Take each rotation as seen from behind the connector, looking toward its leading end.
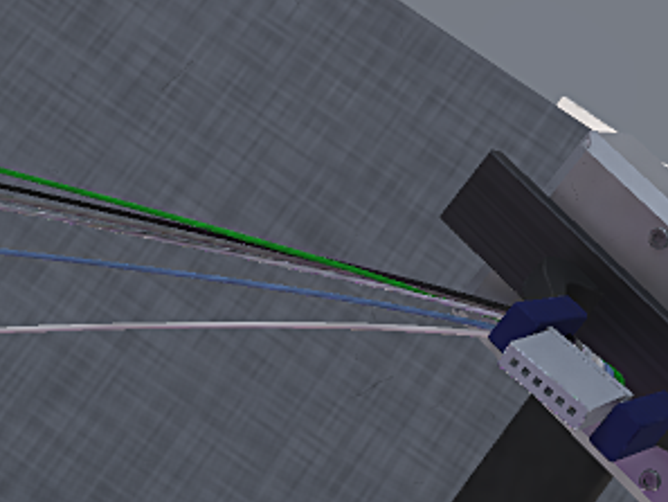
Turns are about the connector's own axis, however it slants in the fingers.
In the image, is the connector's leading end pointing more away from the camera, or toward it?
Toward
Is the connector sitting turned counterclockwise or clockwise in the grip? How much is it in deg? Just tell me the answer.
Clockwise, 5 degrees
